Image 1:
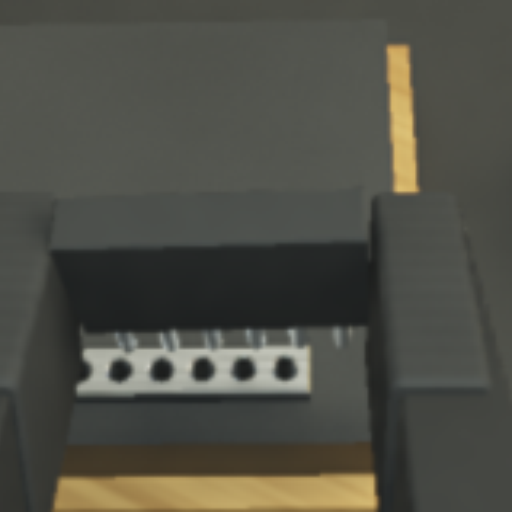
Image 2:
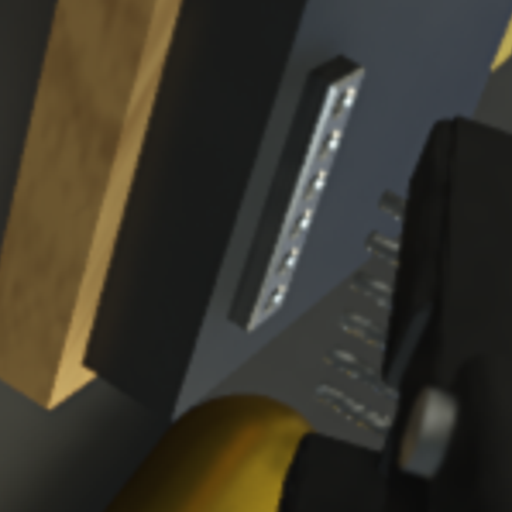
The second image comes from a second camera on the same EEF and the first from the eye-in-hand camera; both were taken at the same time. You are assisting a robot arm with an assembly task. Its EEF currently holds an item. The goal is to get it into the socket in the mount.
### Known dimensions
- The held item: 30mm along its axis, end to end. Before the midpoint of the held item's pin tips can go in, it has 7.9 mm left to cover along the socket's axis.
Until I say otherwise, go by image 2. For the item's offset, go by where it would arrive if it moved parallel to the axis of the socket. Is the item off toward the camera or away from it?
away

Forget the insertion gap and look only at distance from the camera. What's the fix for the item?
Move it toward the camera.

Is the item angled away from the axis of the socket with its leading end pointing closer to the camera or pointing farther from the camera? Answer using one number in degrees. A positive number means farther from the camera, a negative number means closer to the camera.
1

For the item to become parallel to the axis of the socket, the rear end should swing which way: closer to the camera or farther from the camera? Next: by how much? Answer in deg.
farther, 1°

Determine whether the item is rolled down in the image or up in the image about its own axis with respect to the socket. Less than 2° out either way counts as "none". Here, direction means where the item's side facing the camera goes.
none

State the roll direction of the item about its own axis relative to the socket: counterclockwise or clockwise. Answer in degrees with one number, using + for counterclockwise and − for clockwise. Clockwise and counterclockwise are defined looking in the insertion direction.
0

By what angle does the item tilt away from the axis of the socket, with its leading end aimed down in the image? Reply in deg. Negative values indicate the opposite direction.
2

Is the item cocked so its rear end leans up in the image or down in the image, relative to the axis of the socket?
up

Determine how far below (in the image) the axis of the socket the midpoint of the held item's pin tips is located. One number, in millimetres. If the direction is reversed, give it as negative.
5.8

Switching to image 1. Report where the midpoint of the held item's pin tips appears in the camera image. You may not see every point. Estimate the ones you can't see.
(235, 342)

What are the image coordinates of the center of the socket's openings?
(181, 368)

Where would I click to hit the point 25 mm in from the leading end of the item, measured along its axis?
(212, 241)

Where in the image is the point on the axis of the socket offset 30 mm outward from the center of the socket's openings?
(155, 254)

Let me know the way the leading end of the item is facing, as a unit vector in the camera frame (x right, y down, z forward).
[0.06, 0.57, 0.82]

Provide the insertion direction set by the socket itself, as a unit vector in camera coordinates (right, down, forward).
[0.02, 0.57, 0.82]

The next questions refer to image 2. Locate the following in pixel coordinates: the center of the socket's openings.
(306, 205)

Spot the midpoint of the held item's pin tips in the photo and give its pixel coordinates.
(349, 297)

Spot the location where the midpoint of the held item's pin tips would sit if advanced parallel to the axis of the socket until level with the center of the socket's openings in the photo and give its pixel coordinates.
(287, 259)

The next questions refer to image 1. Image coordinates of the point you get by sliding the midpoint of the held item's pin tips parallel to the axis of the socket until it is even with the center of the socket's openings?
(239, 369)
